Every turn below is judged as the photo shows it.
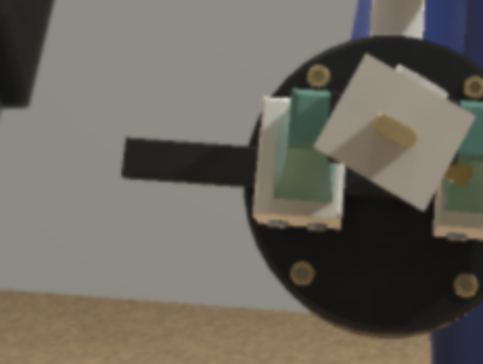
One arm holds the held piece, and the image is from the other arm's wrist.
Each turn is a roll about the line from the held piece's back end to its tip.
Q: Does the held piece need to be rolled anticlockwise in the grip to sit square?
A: yes
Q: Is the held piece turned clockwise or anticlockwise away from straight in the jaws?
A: clockwise
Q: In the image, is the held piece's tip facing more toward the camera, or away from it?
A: toward
